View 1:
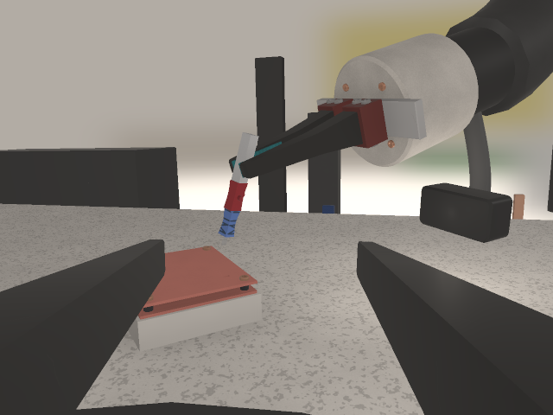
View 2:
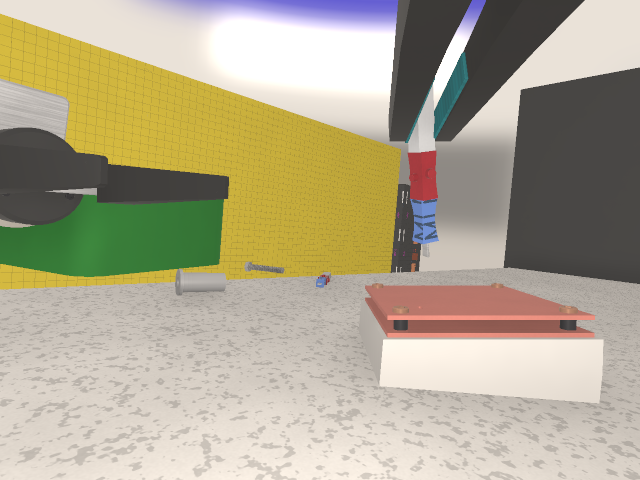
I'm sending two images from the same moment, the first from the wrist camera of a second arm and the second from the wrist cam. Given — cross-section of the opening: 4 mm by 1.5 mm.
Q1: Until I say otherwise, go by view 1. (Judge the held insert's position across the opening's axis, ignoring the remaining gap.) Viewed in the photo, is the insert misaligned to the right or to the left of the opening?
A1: Left
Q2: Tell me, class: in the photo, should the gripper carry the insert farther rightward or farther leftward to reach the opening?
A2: It should carry it farther rightward.
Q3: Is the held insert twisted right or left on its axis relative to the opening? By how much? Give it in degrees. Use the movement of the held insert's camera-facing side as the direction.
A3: Can't tell exactly from this view: probably between 6 degrees right and 45 degrees right. I'd look again from closer, or from another side.
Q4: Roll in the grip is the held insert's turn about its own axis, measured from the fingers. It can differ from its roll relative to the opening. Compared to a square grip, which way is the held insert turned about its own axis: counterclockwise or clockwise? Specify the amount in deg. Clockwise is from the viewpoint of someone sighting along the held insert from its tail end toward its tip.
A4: Can't tell exactly from this view: somewhere between 5 degrees clockwise and 34 degrees counterclockwise. A closer look or another angle would help.
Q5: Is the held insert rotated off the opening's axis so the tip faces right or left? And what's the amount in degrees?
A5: 14 degrees left
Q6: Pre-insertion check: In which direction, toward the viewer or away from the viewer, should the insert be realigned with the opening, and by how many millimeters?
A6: Toward the viewer, 2 mm
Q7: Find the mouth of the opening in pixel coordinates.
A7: (226, 276)
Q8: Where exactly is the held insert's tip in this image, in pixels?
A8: (223, 244)
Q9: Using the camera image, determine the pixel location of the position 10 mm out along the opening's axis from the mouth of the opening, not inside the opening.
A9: (226, 260)
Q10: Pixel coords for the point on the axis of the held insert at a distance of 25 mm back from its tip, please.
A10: (233, 203)
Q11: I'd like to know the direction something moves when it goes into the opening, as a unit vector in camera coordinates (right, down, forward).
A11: [-0.02, 0.97, 0.24]
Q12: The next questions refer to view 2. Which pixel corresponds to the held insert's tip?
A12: (426, 256)
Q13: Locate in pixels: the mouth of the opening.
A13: (420, 307)
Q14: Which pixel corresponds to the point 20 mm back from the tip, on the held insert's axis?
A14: (423, 202)
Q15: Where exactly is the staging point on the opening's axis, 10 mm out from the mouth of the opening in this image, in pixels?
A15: (420, 280)
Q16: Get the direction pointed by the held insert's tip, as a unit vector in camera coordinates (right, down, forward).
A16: [0.11, 0.96, 0.25]
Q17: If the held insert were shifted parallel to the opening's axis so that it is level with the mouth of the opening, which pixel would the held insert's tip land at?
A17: (425, 307)
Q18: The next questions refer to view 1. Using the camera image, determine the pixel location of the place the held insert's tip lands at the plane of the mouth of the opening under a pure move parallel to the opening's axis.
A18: (224, 275)
